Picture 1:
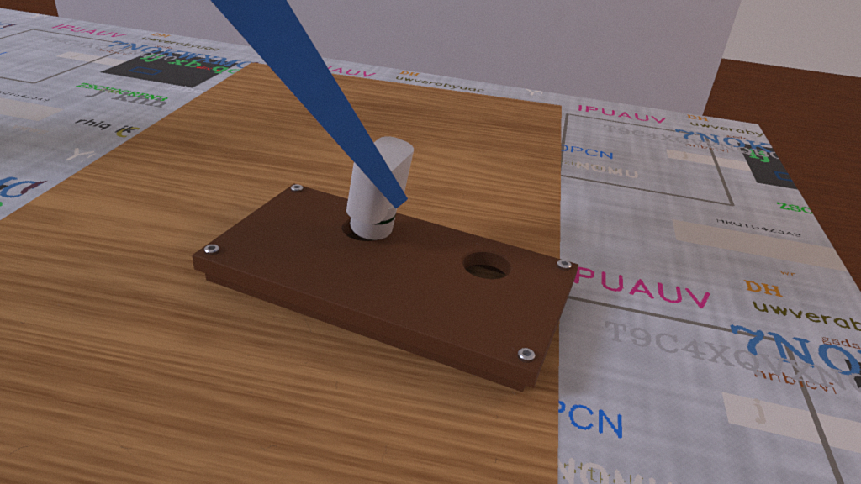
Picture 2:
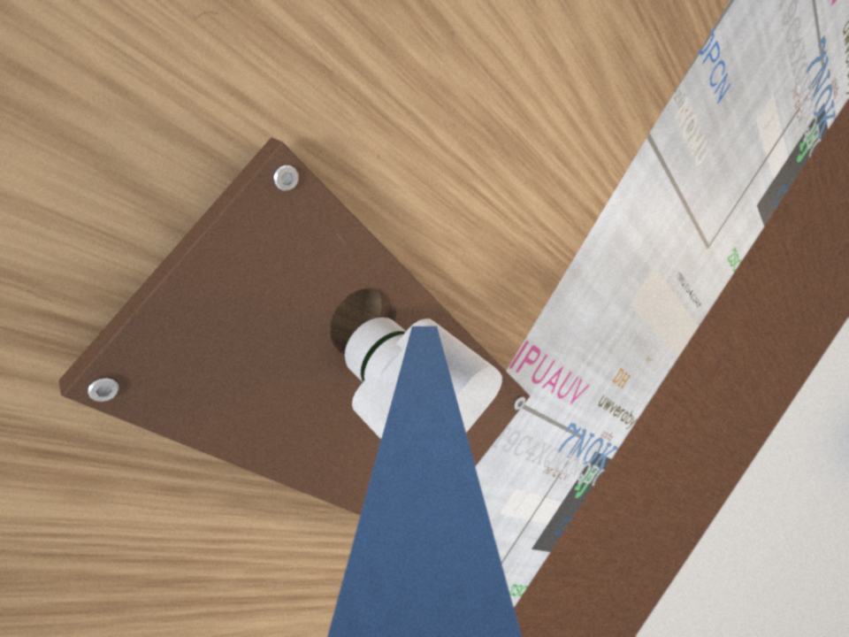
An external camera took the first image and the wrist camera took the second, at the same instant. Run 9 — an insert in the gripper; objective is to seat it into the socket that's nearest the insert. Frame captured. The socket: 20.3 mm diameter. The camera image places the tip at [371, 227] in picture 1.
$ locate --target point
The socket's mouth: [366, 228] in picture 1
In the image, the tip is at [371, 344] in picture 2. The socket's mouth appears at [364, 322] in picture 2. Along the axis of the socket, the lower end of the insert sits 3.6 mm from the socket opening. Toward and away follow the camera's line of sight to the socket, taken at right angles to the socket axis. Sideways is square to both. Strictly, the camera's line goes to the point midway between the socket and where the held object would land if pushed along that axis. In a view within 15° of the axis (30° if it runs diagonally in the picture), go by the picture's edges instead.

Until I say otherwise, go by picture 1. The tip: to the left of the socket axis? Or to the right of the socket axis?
Right
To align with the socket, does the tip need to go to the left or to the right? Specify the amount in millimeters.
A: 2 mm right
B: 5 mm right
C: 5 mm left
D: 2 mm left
D
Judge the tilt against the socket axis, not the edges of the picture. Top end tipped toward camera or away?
toward
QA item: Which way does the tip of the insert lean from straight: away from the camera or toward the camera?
The tip leans 5° away from the camera.
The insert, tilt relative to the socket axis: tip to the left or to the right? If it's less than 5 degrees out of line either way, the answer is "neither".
Left
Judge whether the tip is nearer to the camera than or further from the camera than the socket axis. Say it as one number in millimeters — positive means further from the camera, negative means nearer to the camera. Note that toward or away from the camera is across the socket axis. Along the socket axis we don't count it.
-5
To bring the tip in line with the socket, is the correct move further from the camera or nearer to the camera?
Further
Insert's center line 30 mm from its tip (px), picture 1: [382, 168]
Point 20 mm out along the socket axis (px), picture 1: [367, 188]
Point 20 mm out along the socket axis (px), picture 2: [401, 353]
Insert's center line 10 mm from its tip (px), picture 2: [391, 363]
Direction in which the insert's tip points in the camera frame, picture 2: [-0.63, -0.48, 0.61]
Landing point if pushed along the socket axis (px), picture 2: [365, 339]
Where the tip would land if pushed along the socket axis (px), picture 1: [370, 234]
